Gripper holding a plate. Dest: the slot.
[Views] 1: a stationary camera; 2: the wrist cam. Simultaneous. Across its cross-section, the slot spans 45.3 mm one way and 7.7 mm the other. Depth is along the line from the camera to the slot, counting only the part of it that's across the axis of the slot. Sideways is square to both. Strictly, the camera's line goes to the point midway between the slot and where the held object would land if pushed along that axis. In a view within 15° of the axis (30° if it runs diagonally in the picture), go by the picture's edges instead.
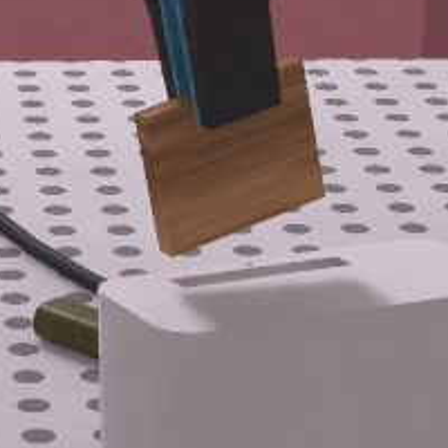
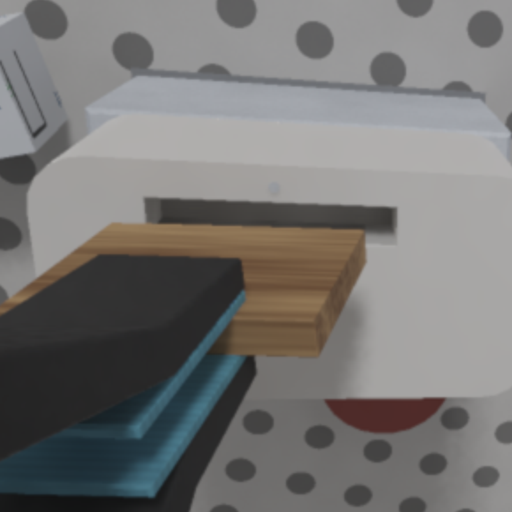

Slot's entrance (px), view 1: [261, 271]
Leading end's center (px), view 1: [243, 223]
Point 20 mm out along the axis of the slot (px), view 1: [261, 191]
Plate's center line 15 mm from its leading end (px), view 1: [233, 167]
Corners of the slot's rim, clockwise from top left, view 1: [169, 279], [336, 256], [352, 264], [183, 287]
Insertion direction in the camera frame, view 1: [0.03, 0.98, 0.20]
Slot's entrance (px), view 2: [275, 222]
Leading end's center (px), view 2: [240, 242]
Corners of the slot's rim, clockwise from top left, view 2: [143, 197], [397, 207], [396, 245], [147, 238]
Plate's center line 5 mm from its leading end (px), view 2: [231, 252]
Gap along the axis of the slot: 12.6 mm
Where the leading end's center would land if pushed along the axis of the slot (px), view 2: [247, 221]
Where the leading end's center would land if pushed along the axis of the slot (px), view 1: [243, 274]
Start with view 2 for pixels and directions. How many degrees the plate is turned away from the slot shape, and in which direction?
4° counterclockwise
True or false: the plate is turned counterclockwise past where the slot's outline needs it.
True
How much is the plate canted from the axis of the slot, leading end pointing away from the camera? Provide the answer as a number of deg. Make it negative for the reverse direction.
-8
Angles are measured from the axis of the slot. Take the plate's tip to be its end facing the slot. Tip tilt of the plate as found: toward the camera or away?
As found, the tip is tilted 8° toward the camera.
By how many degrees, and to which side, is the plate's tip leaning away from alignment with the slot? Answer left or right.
10 degrees, right
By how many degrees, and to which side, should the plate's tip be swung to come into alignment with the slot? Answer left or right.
10 degrees, left
